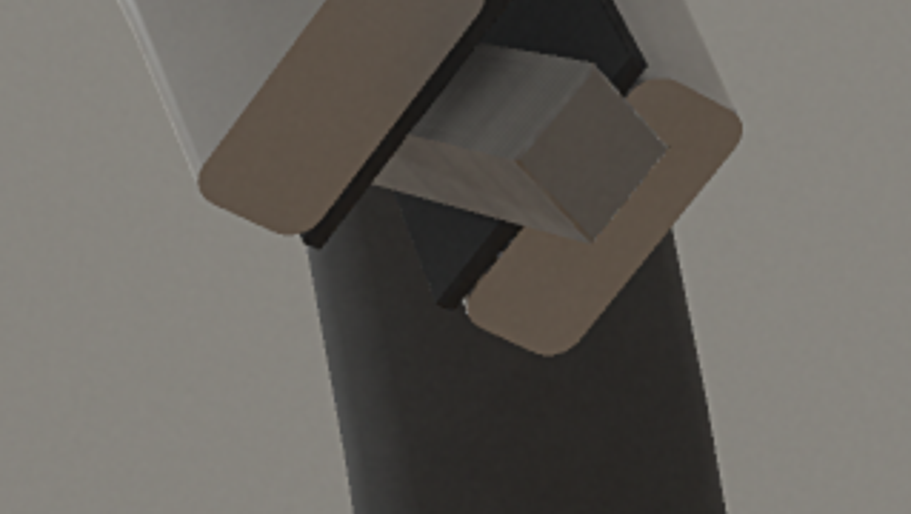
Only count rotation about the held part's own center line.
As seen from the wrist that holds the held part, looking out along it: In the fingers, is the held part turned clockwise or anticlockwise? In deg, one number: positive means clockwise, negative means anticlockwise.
-19
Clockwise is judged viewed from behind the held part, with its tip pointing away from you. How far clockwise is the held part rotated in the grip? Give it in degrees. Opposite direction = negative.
-19
